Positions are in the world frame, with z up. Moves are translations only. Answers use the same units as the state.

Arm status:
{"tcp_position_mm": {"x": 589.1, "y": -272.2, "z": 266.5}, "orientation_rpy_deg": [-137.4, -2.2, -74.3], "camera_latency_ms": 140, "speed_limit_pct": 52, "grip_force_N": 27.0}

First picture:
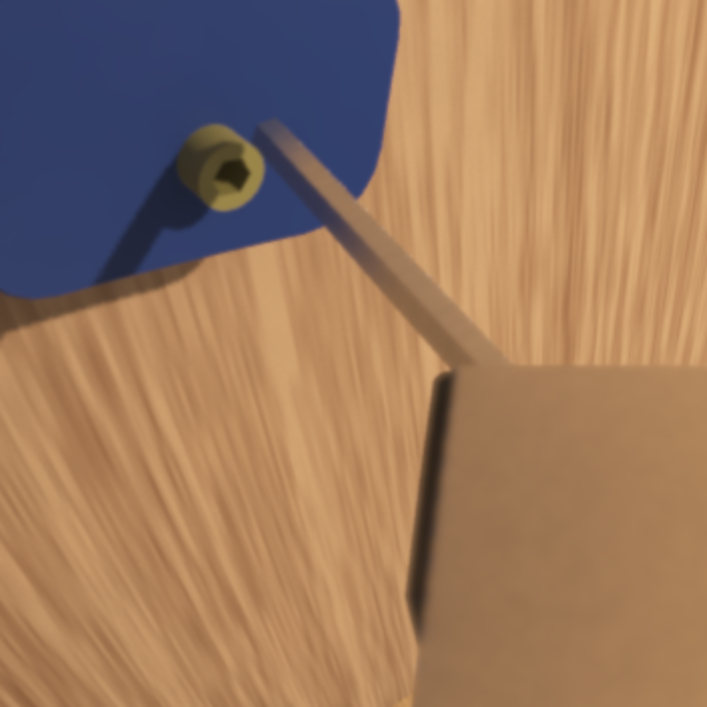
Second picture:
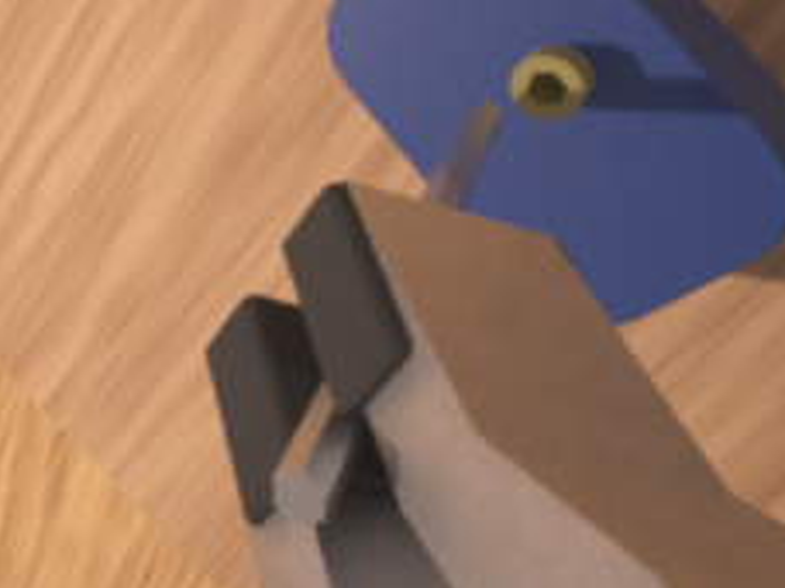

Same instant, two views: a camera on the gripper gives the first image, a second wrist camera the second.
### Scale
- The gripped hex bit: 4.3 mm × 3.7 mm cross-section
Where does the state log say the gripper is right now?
{"x": 589.1, "y": -272.2, "z": 266.5}

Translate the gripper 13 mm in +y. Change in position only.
{"x": 0.0, "y": 13.0, "z": 0.0}

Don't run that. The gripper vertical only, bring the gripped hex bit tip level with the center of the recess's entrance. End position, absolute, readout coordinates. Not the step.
{"x": 589.1, "y": -272.2, "z": 262.1}
